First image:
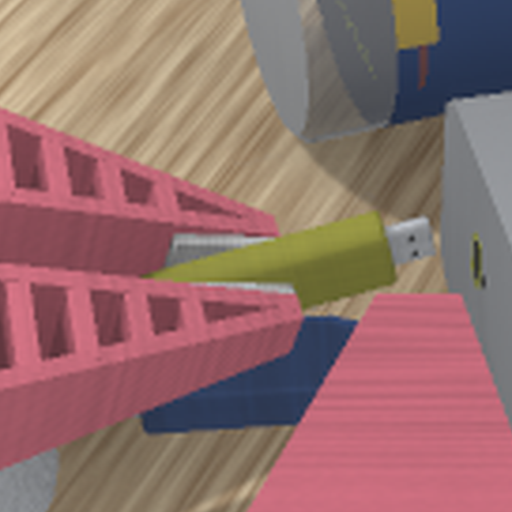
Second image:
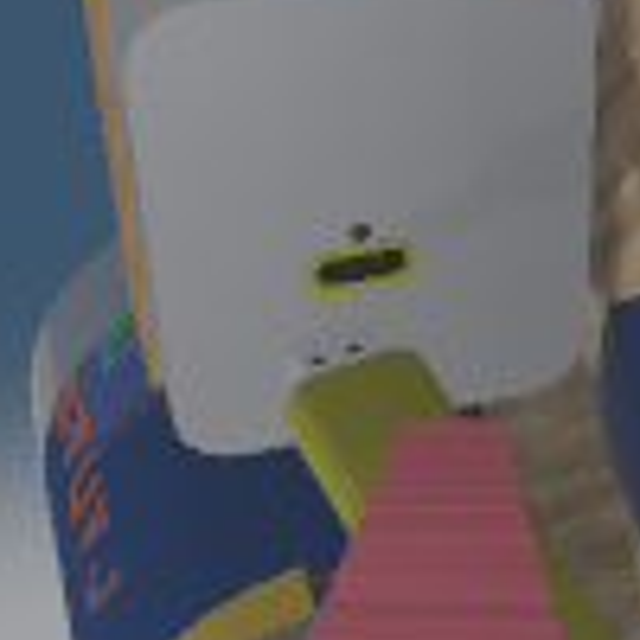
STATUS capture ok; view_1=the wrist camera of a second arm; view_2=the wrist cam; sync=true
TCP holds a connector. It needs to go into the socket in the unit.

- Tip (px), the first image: [431, 235]
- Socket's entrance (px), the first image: [476, 261]
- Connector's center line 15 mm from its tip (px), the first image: [339, 260]
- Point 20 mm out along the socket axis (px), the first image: [354, 283]
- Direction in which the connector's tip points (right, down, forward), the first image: [0.96, -0.27, 0.12]
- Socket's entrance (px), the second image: [362, 267]
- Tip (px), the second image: [322, 342]
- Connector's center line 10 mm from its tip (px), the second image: [366, 410]
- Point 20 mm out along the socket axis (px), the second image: [416, 404]
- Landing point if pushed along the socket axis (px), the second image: [306, 296]
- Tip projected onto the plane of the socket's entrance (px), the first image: [474, 227]
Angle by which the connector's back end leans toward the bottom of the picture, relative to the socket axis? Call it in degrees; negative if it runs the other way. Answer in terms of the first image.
+6
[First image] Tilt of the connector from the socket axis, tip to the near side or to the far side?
Near side
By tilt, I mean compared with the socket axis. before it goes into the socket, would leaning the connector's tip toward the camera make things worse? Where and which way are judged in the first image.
yes
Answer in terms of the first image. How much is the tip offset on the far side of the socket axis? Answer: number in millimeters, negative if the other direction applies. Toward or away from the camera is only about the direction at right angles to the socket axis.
-2.6
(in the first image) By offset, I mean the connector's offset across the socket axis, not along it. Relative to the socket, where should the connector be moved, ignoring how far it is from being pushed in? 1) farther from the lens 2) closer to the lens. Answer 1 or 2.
1
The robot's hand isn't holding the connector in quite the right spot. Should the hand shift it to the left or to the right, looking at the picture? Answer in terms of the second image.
It should shift it to the right.
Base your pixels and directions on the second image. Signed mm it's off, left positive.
5.9 mm
